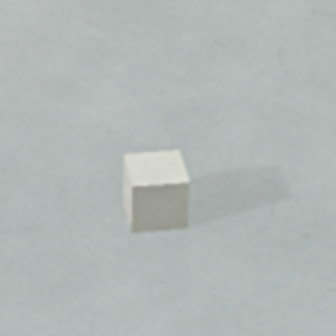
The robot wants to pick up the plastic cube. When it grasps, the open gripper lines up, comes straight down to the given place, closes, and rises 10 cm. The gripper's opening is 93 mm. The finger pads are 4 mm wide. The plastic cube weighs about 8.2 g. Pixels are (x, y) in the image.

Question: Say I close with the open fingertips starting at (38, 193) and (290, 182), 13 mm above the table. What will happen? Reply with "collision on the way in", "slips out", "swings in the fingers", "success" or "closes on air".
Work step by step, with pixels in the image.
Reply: Way in: clear.
The fingers overlap it by 8 mm from their tips.
Width at the pads: 21 mm
Once gripped, the pads press on it head-on.
Weight: about 8.2 g
Center of mass: (155, 191), 1 mm horizontally from the middle of where it's gripped
The pads can hold that.
Answer: success
